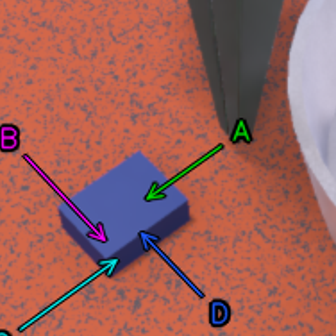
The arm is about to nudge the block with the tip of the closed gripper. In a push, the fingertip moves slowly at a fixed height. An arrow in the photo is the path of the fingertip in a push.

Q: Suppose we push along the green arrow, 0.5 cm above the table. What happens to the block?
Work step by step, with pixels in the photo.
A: The push goes from [221, 146] to [147, 198].
In the photo, it goes mostly left.
The center of mass is at [124, 213].
The push's line passes through the center of mass.
Pushing left, through the center of mass, slides it with almost no turn.
Answer: It slides along with almost no turn.
